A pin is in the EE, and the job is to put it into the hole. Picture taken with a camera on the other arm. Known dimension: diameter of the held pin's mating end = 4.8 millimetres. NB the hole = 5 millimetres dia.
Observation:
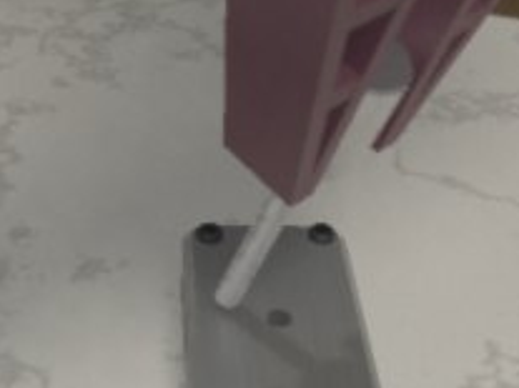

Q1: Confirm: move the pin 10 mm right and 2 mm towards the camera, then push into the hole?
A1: No. Swing the pin's upper end 16° left and 14° away from the camera, pivoting on its bottom. Then make that move, and slide it straight in.
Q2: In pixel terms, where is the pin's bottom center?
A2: (226, 296)
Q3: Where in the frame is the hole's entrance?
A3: (278, 318)
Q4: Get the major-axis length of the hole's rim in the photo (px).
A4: 27 px
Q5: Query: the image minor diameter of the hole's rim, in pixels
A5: 17 px
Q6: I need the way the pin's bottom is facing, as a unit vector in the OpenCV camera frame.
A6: [-0.30, 0.49, 0.82]
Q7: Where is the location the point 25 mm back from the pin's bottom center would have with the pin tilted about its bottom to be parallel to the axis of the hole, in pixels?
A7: (234, 183)
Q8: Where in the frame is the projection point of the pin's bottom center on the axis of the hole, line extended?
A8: (279, 309)
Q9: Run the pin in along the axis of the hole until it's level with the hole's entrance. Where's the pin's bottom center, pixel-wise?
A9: (226, 305)
